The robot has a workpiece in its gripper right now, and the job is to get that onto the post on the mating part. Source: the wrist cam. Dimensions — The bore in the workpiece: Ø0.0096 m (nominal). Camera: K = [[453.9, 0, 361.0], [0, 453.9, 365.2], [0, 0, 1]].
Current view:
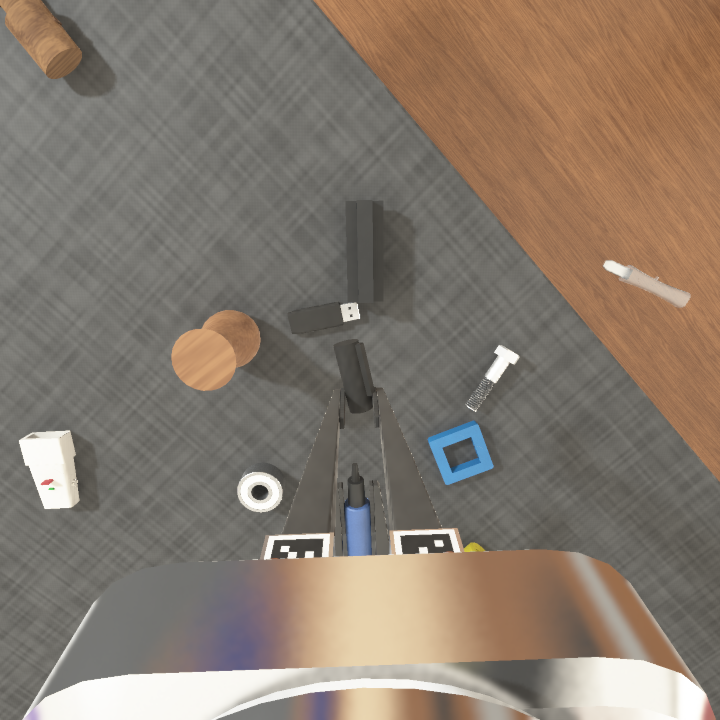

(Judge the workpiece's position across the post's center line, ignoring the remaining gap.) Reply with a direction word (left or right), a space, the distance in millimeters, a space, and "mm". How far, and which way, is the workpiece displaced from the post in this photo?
right 4.6 mm

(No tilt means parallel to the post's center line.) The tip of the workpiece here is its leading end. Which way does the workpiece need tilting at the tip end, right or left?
Left

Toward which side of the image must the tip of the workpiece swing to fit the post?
Left

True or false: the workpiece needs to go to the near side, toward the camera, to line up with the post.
False

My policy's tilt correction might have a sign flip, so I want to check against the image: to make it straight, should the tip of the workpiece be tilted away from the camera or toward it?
The tip should be tilted away from the camera.

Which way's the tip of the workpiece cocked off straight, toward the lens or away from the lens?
Toward

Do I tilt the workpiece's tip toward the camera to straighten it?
No.
